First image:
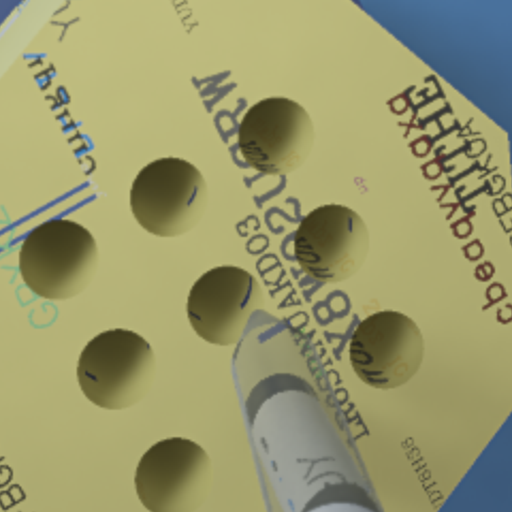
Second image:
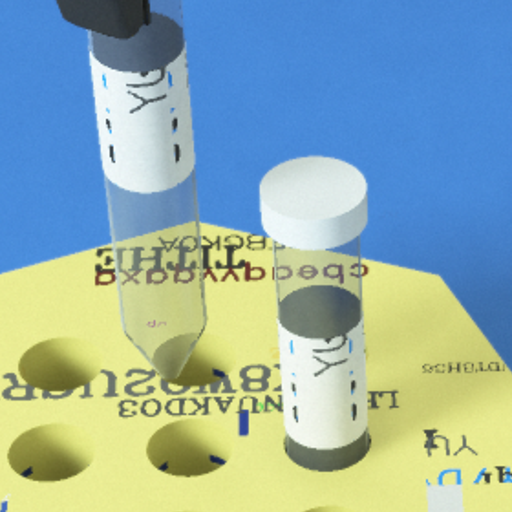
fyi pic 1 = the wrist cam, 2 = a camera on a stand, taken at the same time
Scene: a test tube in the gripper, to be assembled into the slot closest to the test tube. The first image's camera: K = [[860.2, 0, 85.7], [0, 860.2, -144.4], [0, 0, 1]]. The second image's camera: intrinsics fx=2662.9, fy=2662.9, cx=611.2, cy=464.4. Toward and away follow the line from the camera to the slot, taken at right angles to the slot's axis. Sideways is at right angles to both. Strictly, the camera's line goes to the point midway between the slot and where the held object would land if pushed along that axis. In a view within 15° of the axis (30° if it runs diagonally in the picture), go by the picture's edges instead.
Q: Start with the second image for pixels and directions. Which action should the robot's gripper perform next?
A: Swing the test tube's rear end 7° farther from the camera, pivoting on its tip. Move the test tube 2 mm right and 4 mm closer to the camera. Then push it straight in.
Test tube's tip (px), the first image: (259,319)
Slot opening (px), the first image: (225,305)
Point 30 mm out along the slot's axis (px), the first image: (285,423)
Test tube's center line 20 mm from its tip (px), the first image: (291,412)
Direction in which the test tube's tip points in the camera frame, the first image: [0.00, -0.05, 1.00]
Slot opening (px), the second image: (190,447)
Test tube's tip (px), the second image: (169,372)
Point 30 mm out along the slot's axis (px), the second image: (173,287)
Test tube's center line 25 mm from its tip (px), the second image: (157,249)
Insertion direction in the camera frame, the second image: [-0.03, 0.74, 0.67]
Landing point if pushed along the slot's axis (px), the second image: (175,431)
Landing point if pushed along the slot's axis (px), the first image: (238,282)

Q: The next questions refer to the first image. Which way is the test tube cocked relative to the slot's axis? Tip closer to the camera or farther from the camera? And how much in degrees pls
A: 1° closer
